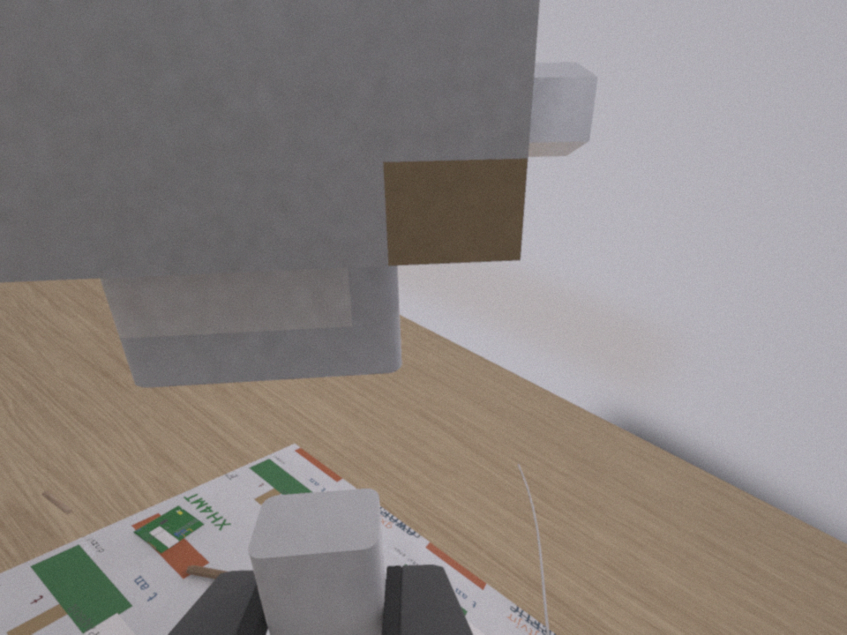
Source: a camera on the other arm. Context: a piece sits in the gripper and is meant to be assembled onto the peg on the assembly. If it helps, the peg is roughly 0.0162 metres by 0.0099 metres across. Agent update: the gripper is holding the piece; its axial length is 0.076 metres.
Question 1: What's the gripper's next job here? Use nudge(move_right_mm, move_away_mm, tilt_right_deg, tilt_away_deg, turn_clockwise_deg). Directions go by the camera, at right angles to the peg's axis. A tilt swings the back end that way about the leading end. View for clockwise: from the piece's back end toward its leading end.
nudge(0.1, 0.0, 0, 0, 0)
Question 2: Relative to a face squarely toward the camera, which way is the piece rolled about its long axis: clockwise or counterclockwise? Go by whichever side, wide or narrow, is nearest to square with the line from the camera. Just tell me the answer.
Clockwise
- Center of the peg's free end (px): (317, 520)
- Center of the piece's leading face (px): (288, 338)
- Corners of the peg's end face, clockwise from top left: (264, 496), (379, 487), (378, 548), (244, 559)
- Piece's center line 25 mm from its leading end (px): (246, 73)
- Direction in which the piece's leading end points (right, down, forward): [0.02, 0.91, 0.41]
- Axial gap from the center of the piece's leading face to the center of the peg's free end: 27.0 mm
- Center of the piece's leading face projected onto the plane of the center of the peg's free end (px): (316, 520)
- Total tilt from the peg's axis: 0°
